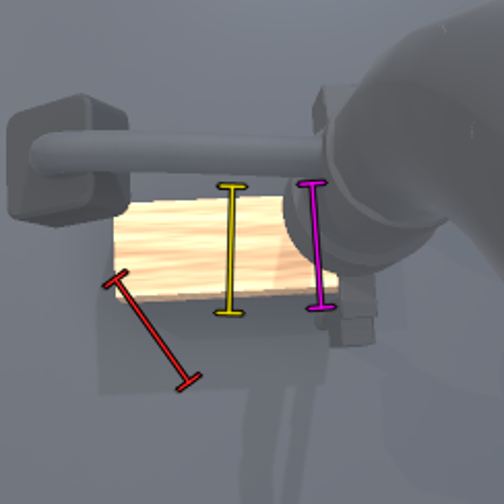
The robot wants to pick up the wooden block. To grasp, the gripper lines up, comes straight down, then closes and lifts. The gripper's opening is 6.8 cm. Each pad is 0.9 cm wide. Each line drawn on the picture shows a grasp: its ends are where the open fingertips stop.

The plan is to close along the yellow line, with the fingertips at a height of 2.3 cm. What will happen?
It's held firmly, and lifts cleanly.
